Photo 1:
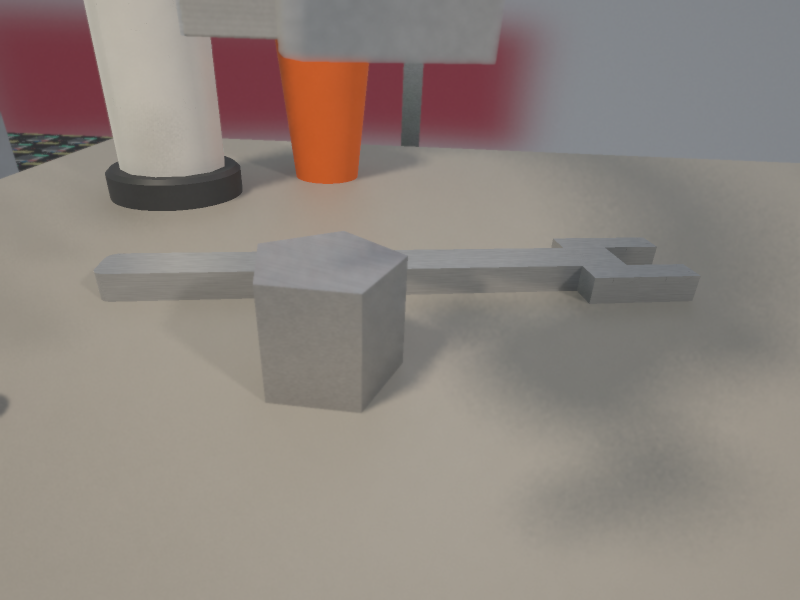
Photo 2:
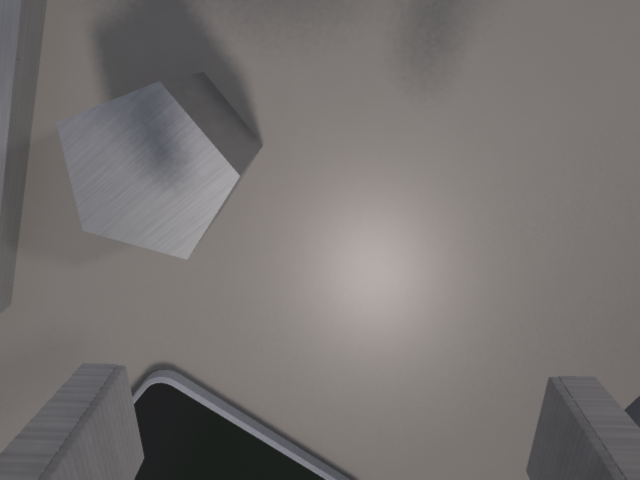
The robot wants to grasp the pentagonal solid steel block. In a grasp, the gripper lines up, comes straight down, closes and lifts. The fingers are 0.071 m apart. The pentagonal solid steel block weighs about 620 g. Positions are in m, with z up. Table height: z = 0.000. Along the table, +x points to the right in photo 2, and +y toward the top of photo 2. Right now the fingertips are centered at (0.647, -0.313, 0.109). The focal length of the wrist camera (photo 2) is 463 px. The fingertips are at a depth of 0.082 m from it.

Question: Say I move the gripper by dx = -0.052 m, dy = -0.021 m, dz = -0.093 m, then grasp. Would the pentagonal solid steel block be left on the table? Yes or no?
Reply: Yes

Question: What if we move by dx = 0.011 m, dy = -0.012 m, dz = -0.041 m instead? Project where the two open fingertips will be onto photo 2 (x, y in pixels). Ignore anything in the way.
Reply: (243, 335) and (508, 341)

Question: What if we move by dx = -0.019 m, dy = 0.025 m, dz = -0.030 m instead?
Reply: (86, 221) and (411, 226)

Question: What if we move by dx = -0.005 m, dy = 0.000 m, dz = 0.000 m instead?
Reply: (109, 412) and (506, 424)
